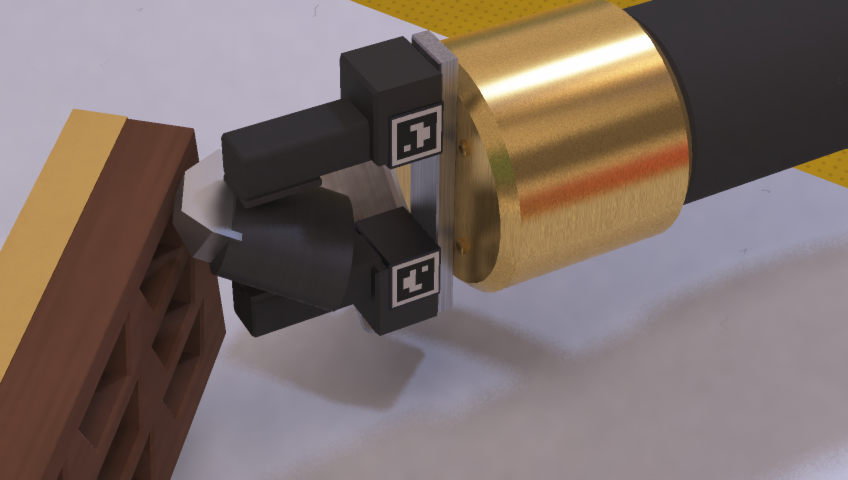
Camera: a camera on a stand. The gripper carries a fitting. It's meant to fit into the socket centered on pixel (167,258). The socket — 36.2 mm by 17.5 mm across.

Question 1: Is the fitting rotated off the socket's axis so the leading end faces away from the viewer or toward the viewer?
toward
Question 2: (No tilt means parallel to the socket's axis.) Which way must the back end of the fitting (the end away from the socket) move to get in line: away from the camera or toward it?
Toward it
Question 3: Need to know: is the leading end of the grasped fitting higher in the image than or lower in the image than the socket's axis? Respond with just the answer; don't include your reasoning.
higher
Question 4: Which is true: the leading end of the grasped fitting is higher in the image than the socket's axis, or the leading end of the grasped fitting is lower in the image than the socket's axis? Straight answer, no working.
higher
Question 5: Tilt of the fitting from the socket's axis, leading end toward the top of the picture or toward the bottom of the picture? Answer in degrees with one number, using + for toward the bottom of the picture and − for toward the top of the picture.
-8.6
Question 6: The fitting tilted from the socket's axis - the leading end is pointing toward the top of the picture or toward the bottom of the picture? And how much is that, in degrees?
8.6 deg up
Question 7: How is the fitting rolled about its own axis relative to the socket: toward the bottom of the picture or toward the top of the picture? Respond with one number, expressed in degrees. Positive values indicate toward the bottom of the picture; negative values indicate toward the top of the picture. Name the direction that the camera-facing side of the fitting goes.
-8.2
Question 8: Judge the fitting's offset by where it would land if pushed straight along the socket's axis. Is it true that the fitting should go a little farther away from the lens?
Yes
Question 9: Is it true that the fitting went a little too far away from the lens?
No
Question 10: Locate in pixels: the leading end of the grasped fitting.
(178, 200)
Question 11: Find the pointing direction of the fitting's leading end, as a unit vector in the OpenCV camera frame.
[-0.90, -0.30, -0.32]
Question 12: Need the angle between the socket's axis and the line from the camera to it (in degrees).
72.9
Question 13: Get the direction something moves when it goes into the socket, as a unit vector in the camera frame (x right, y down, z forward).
[-0.98, -0.15, 0.16]
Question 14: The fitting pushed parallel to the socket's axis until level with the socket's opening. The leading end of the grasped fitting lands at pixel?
(167, 198)
